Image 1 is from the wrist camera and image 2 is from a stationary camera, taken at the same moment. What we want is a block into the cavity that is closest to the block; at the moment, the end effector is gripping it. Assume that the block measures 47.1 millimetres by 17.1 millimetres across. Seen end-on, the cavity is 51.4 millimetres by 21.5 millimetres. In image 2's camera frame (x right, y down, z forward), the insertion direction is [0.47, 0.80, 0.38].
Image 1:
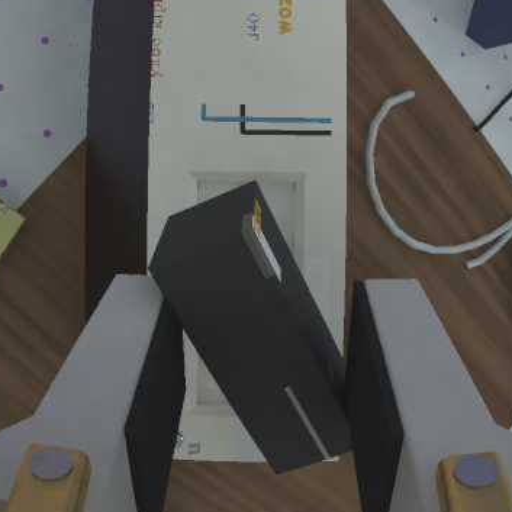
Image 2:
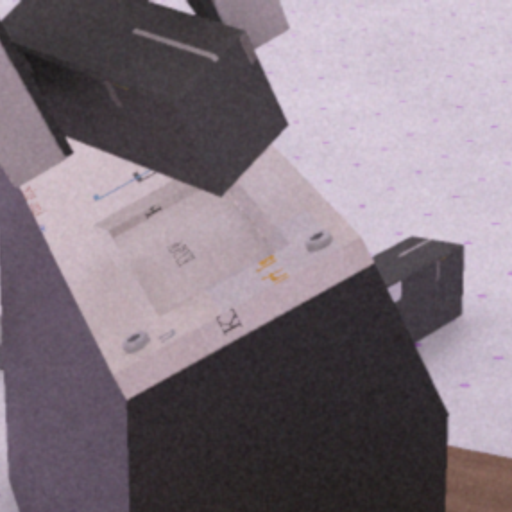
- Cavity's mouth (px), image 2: x=184, y=234
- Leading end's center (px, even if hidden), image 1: x=266, y=303
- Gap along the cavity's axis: 17.8 mm
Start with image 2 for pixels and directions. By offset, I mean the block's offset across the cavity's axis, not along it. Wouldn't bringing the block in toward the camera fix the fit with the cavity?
Yes
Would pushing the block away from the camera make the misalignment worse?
Yes
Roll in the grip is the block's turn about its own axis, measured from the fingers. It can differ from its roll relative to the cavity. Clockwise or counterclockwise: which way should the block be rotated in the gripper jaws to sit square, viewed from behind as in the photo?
Clockwise
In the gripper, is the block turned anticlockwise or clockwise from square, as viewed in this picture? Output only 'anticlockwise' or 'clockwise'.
anticlockwise
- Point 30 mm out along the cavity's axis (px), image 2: x=103, y=81
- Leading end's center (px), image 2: x=158, y=127
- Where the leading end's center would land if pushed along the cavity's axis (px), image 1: x=265, y=287
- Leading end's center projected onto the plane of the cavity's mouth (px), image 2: x=204, y=216
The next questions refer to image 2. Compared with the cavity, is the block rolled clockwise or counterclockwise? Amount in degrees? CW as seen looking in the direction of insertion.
Counterclockwise, 25 degrees
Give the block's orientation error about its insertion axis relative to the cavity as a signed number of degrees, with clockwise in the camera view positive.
-25°
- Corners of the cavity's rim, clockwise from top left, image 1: x=196, y=180, x=295, y=181, x=291, y=409, x=195, y=407
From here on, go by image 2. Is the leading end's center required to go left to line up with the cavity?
Yes
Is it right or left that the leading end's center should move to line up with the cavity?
Left
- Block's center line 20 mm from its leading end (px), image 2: x=111, y=38
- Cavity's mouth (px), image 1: x=244, y=299
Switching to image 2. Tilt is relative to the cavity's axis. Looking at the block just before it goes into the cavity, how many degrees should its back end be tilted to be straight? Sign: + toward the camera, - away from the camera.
-20°
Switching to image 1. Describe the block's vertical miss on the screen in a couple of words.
Too far up
